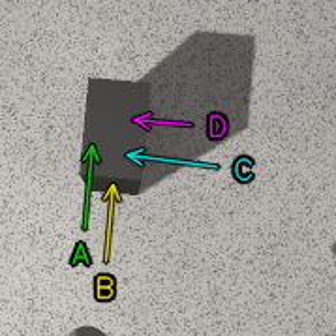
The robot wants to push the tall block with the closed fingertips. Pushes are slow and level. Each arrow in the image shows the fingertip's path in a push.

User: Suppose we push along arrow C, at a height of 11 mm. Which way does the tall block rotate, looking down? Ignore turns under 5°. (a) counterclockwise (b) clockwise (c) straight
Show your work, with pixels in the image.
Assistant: The push goes from (217, 166) to (127, 155).
In the image, it goes mostly left.
The center of mass is at (116, 143). Projected to the push's height, it's at (116, 153).
The push's line passes through the center of mass.
Pushing left, through the center of mass, slides it with almost no turn.
Answer: c
